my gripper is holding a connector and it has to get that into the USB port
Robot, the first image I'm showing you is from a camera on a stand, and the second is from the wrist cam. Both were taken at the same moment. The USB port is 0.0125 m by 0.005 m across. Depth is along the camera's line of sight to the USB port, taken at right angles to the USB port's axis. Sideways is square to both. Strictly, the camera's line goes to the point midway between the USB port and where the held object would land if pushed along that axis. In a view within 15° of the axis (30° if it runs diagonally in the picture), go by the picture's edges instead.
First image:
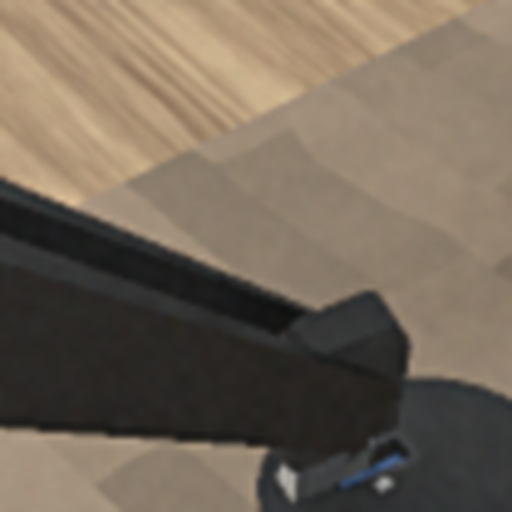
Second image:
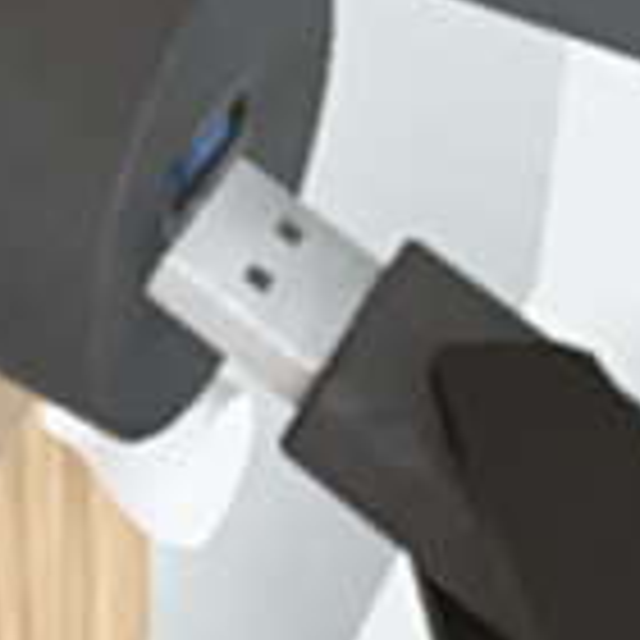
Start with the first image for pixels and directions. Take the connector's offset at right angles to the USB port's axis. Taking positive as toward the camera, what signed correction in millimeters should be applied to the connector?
-3 mm
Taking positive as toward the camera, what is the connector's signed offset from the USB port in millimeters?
+3 mm
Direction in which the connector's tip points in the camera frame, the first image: [-0.16, 0.54, 0.83]
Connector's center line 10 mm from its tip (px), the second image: (317, 316)
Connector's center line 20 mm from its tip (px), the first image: (334, 396)
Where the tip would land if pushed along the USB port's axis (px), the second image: (167, 209)
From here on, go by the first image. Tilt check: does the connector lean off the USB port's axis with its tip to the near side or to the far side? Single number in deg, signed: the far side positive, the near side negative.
18
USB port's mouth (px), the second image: (209, 153)
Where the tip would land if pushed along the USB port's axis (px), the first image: (325, 484)
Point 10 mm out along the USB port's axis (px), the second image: (340, 209)
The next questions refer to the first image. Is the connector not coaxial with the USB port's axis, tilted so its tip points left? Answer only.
Yes
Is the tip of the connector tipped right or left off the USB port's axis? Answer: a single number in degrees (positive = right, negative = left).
-8
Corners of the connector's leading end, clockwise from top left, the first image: (277, 478), (353, 445), (369, 469), (293, 503)
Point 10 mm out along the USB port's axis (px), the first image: (359, 409)
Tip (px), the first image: (323, 474)
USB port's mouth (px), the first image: (366, 463)
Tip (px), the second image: (191, 220)
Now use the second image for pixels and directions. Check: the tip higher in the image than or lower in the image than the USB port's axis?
Lower
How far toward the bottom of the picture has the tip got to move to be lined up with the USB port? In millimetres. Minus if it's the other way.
-5
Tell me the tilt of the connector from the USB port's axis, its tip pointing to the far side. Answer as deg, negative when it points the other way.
-14
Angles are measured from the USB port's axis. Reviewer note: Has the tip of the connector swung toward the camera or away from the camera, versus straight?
The tip has swung 14° toward the camera.
